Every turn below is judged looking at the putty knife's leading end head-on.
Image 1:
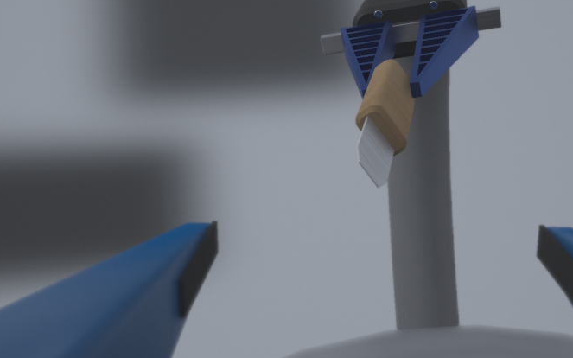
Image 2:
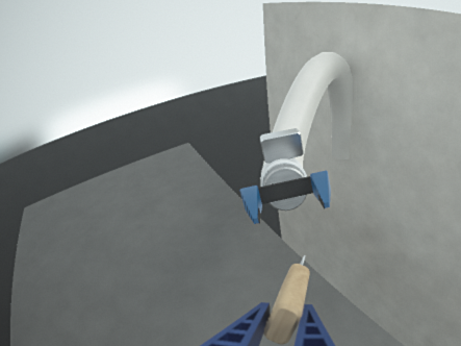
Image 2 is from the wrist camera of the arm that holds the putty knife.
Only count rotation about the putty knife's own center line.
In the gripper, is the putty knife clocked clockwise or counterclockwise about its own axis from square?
Counterclockwise
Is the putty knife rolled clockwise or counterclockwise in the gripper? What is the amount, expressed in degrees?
25° counterclockwise
